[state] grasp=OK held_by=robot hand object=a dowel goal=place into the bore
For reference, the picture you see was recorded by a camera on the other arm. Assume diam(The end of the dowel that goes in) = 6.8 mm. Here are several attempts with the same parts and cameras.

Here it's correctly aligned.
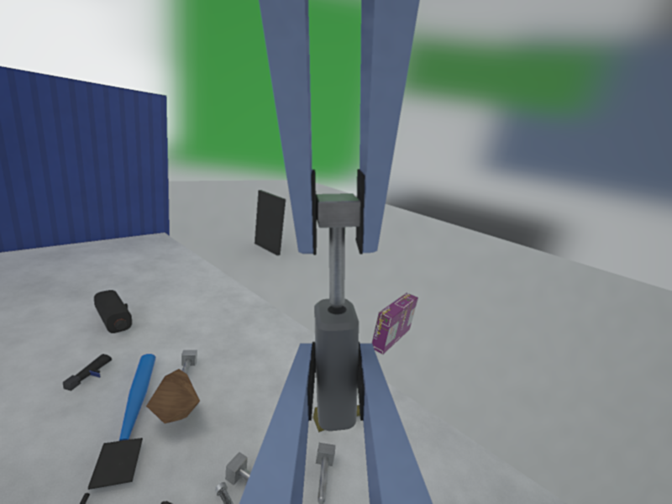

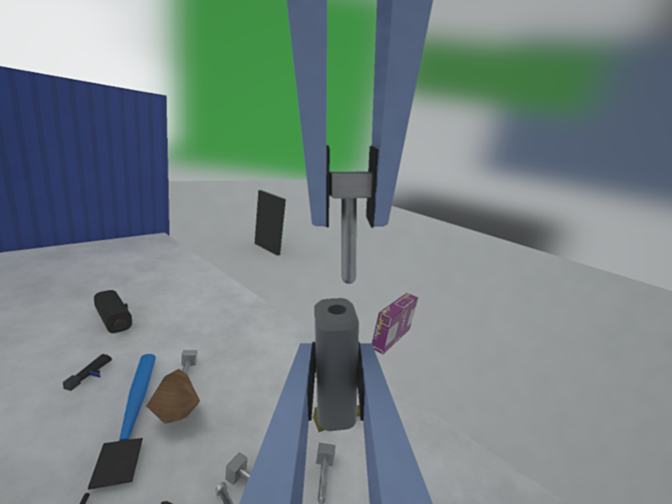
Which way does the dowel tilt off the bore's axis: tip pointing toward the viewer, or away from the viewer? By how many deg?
6° toward

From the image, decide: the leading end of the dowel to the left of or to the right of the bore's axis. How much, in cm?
0.52 cm right

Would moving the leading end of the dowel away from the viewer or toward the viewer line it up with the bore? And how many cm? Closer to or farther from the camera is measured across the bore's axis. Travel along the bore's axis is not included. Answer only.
0.60 cm toward

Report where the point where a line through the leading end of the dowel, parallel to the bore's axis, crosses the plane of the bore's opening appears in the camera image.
(348, 302)

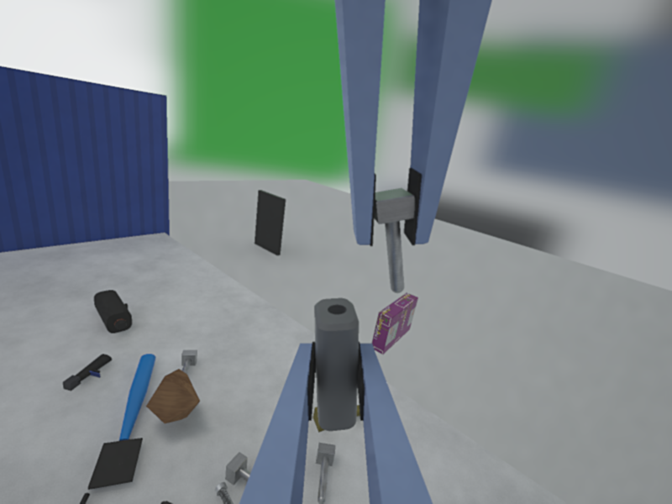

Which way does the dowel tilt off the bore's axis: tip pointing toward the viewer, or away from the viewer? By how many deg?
4° away

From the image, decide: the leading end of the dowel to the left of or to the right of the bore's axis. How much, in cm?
2.78 cm right

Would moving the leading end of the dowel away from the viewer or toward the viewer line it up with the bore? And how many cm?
1.88 cm toward

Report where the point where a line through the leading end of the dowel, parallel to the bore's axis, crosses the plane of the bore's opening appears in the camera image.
(397, 293)

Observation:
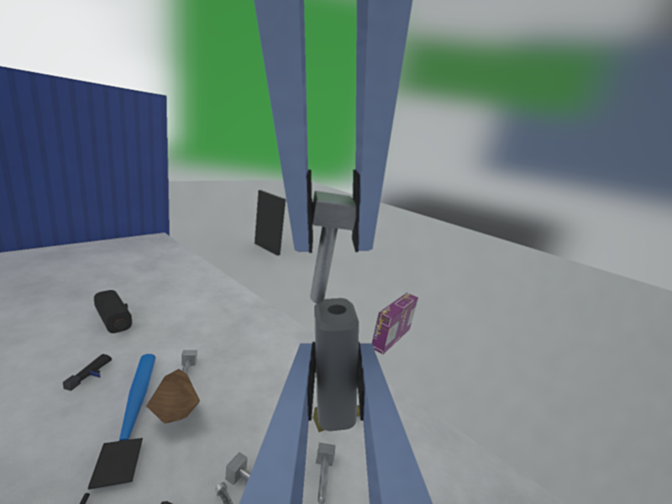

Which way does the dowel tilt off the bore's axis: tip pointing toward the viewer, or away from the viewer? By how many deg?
3° away

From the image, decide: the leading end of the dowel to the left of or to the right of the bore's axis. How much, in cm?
0.93 cm left

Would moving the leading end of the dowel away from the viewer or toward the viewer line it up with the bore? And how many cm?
0.46 cm toward

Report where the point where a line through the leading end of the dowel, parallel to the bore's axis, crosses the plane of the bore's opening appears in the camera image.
(316, 304)

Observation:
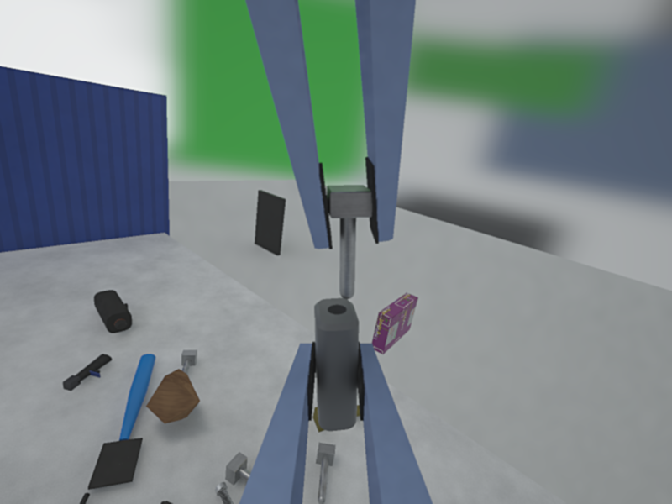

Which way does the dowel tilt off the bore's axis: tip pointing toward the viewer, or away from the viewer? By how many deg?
0°

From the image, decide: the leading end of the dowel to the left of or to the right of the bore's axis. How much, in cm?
0.44 cm right

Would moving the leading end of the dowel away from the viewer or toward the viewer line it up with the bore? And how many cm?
0.24 cm toward

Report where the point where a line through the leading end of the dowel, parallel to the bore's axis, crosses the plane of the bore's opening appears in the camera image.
(347, 306)

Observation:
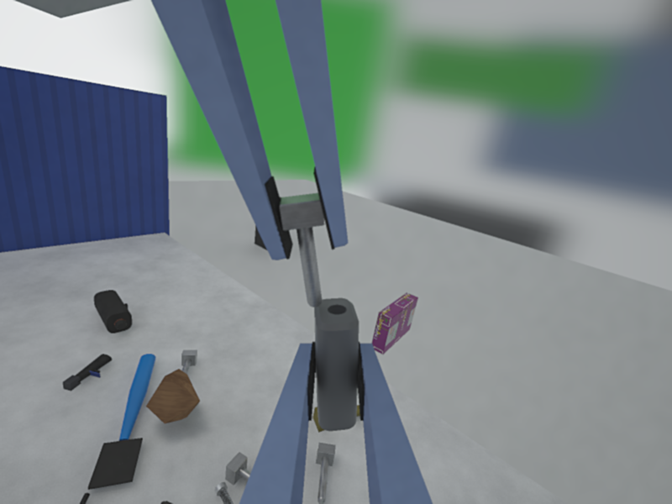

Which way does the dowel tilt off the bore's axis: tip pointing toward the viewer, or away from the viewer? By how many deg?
0°

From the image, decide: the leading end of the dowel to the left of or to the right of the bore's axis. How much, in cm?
0.97 cm left

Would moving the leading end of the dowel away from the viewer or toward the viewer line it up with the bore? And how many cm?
0.19 cm toward

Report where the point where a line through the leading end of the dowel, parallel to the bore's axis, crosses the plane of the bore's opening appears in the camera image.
(315, 307)

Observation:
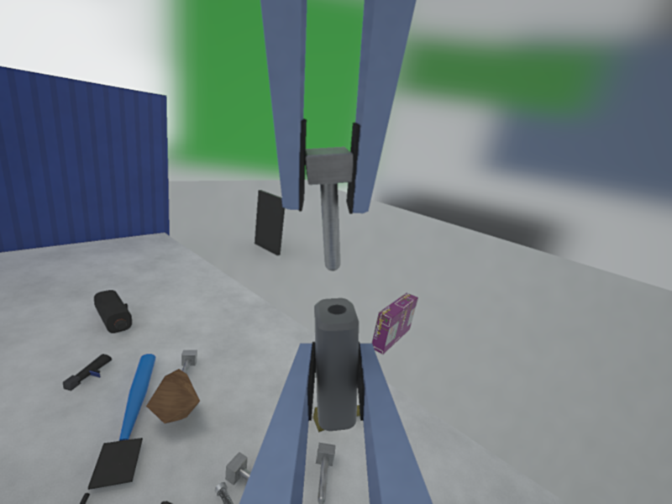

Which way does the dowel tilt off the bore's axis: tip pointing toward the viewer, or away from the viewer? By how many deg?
5° away

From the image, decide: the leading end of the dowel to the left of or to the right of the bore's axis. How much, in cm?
0.18 cm left

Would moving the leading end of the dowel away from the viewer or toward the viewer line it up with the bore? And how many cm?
0.01 cm away

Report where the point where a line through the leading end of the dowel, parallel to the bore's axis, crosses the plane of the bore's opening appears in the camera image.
(333, 309)

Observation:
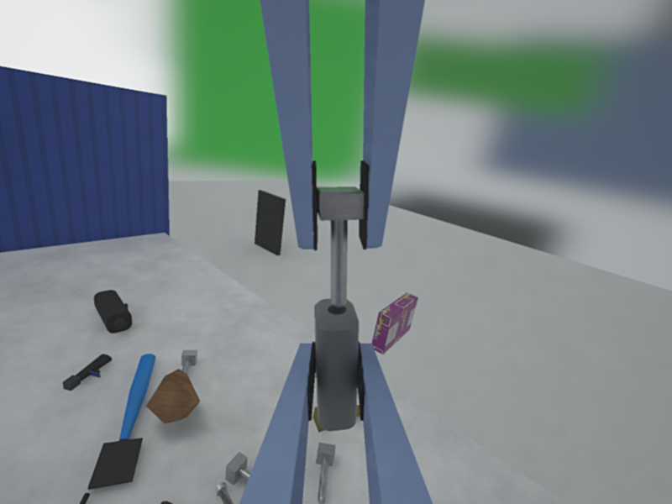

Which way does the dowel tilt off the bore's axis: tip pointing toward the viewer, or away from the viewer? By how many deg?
2° toward

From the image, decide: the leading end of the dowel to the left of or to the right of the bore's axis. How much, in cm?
0.07 cm right

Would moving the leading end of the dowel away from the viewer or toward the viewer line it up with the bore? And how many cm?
0.63 cm away

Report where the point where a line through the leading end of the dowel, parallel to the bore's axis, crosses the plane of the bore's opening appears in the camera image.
(338, 317)
